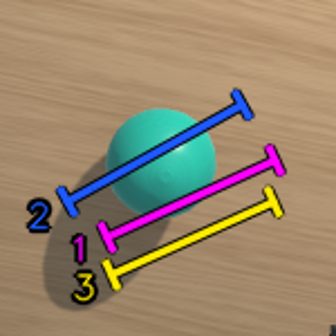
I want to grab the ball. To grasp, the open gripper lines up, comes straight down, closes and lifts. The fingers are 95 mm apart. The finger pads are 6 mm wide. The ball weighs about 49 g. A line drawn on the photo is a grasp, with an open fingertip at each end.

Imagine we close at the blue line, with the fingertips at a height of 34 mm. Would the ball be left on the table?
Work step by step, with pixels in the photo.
Open fingertips: (67, 201) and (242, 104)
Way in: clear.
The fingers overlap it by 20 mm from their tips.
Width at the pads: 49 mm
Once gripped, the pads press on it about 15° from head-on.
Weight: about 49 g
Center of mass: (160, 163), 7 mm horizontally from the middle of where it's gripped
The pads can hold that.
Answer: No.
